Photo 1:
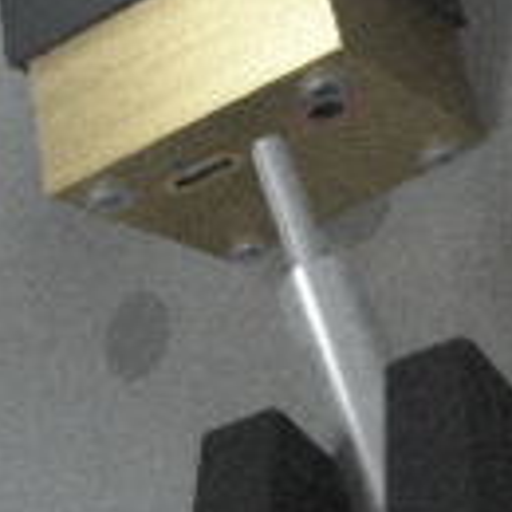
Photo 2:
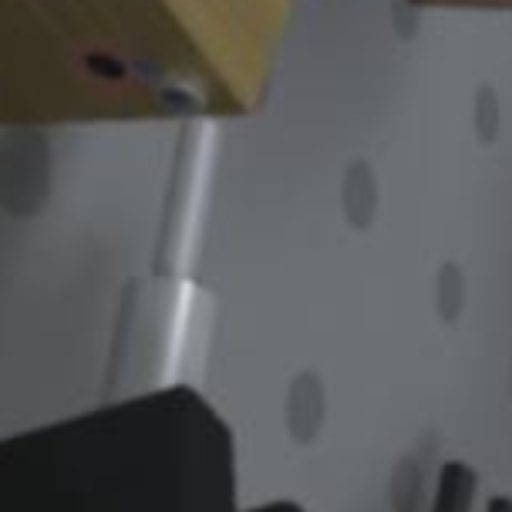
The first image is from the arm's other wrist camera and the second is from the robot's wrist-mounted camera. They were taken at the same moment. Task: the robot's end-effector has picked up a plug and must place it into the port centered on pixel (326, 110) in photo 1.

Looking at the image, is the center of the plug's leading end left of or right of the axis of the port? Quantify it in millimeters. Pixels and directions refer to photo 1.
left, 7.8 mm

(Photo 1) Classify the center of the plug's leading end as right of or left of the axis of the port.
left

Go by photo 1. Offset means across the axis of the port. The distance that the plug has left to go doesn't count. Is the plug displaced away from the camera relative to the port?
No

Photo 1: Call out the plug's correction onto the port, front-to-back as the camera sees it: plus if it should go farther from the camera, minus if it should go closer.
+14.3 mm

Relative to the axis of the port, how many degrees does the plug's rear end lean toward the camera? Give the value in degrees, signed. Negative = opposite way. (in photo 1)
8

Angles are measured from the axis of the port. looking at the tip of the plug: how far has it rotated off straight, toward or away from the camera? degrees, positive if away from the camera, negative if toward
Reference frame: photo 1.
+8°

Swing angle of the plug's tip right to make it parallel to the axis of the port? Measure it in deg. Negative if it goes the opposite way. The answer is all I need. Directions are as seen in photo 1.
6

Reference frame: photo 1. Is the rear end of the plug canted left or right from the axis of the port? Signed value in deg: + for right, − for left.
6
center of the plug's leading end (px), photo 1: (266, 143)
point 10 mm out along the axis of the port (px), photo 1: (346, 183)
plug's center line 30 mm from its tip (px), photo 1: (356, 385)
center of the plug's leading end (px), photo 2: (202, 122)
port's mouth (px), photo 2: (105, 65)
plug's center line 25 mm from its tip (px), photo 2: (156, 365)
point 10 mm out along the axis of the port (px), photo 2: (71, 142)
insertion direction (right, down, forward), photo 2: [0.32, -0.71, 0.63]
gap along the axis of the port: 8.8 mm
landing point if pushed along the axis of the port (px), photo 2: (230, 50)
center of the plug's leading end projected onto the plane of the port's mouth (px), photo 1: (250, 75)
